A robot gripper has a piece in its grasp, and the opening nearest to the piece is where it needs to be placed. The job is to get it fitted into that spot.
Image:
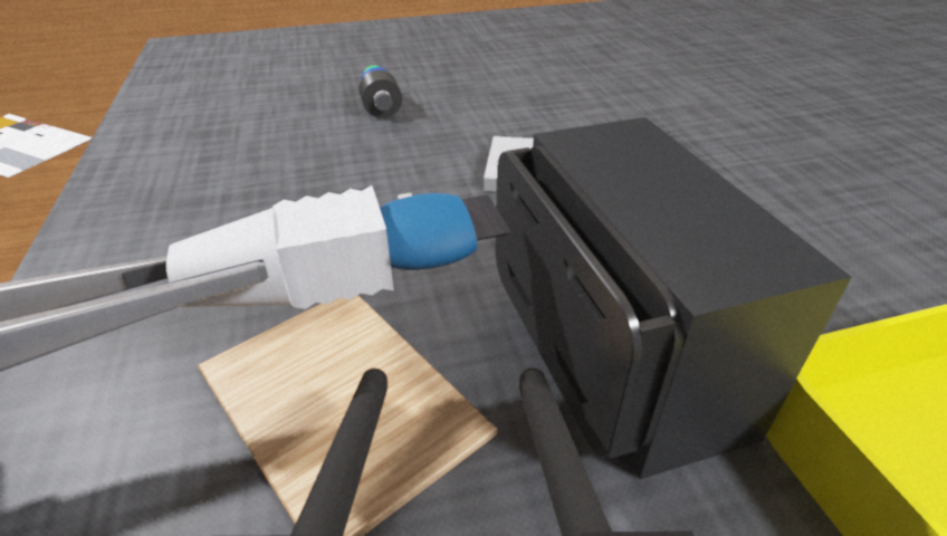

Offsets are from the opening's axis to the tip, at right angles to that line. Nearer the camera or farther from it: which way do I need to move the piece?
Farther from it.
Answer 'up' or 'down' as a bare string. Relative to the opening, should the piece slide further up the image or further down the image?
up
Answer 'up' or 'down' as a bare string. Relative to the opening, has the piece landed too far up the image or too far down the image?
down
